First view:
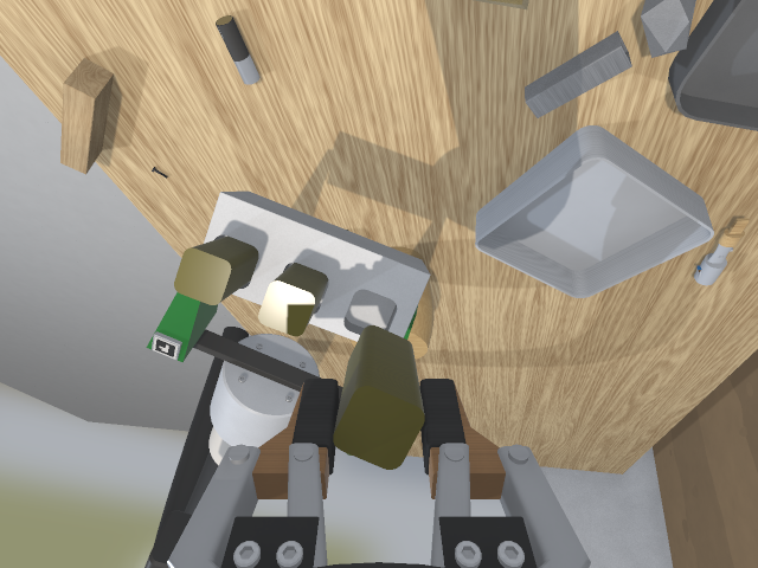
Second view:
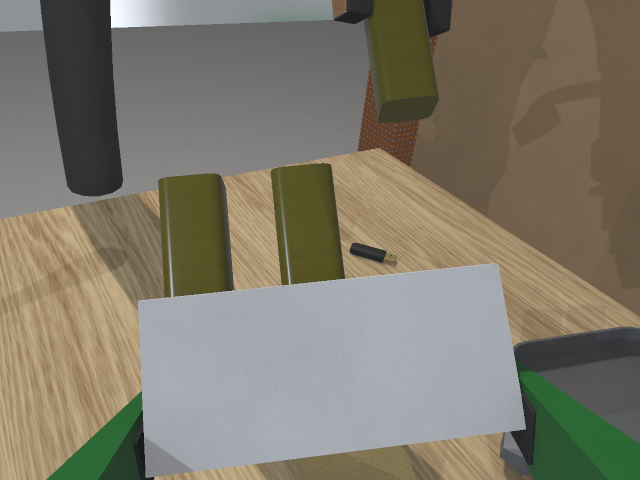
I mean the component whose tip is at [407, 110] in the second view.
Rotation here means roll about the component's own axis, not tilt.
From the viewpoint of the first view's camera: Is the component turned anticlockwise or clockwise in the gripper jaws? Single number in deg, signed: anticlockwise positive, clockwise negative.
-25.1
